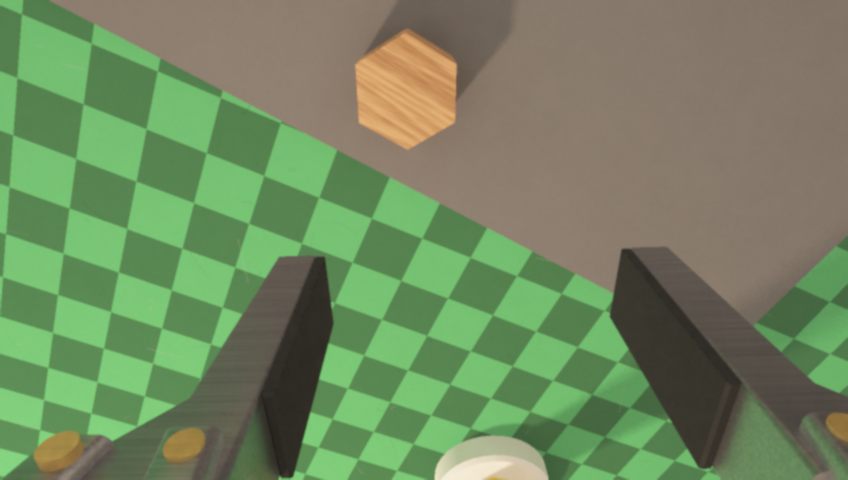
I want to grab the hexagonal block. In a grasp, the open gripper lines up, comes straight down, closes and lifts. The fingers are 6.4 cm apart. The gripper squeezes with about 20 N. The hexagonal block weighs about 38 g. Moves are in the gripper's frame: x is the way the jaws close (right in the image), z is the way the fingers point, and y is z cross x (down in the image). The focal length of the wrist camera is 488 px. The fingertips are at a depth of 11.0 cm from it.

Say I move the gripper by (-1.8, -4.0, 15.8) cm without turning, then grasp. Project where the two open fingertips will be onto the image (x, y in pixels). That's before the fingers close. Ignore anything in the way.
(336, 42) and (470, 38)

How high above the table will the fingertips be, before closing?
1.7 cm

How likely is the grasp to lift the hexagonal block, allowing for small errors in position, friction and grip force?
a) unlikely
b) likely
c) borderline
c

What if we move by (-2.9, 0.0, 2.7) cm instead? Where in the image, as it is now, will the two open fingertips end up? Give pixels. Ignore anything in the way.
(242, 239) and (474, 233)

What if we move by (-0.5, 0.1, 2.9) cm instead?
(328, 237) and (557, 231)

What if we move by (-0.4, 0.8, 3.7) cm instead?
(339, 247) and (552, 241)

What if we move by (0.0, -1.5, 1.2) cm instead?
(331, 208) and (605, 201)

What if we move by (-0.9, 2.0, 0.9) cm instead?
(307, 337) and (555, 331)

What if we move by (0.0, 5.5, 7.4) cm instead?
(374, 306) and (530, 302)

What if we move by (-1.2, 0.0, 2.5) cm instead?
(300, 242) and (537, 236)
